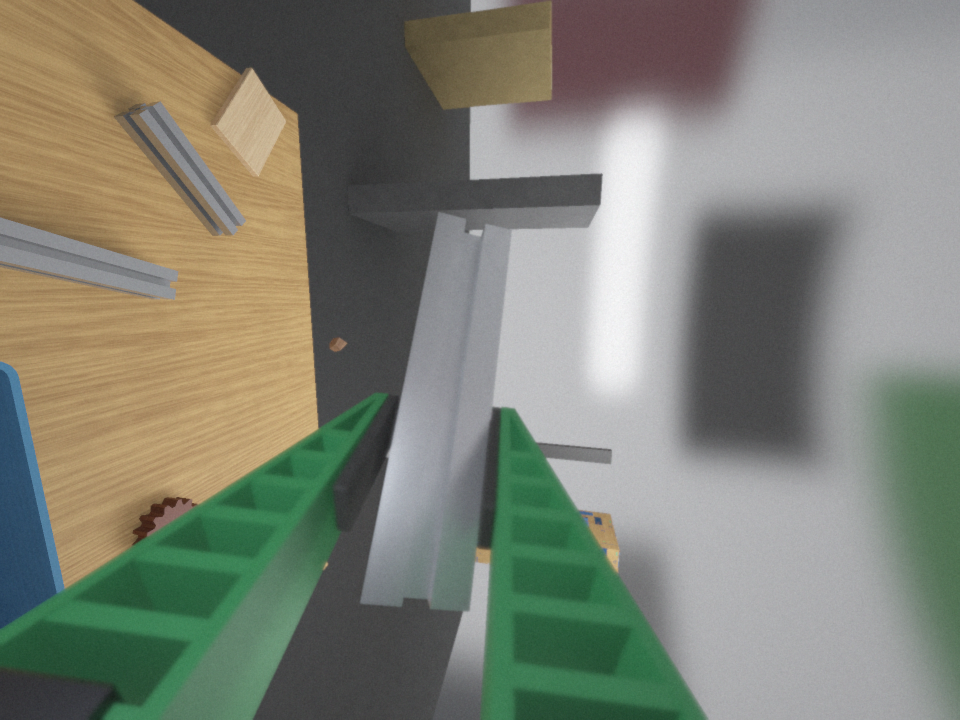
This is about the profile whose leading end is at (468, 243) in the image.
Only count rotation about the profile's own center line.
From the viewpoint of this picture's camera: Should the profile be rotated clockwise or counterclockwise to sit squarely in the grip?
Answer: counterclockwise
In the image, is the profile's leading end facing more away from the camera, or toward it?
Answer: away
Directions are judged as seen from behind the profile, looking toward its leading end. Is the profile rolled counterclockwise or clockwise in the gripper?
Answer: clockwise
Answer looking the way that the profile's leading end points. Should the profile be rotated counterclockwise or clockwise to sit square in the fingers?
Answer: counterclockwise
